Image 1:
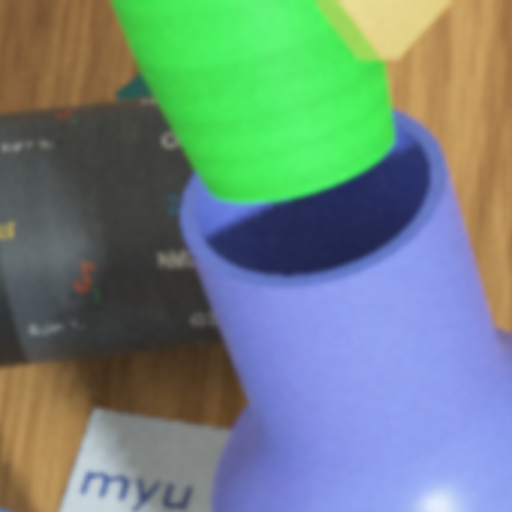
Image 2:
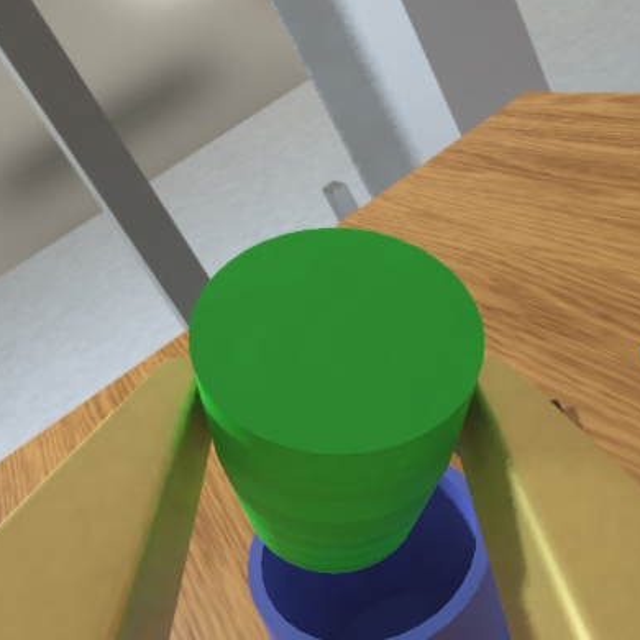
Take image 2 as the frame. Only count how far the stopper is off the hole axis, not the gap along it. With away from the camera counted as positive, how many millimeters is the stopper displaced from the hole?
3.6 mm

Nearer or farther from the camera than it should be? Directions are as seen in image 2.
farther

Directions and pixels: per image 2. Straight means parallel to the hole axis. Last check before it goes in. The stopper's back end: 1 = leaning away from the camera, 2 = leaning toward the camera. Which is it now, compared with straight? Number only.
2

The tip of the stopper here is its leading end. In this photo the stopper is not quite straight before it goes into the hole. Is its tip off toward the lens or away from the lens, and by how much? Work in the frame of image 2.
Away from the lens, 17°

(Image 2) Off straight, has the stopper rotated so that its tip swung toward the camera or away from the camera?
Away from the camera

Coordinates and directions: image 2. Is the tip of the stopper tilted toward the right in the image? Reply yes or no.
no

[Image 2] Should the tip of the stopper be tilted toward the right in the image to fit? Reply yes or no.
yes

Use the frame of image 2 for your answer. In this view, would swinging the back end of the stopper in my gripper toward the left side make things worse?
No

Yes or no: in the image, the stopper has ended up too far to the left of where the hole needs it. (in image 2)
Yes

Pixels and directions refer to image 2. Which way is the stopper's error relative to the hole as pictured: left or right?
Left

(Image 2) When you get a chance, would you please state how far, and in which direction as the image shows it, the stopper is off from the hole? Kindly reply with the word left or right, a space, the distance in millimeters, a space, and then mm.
left 2.1 mm
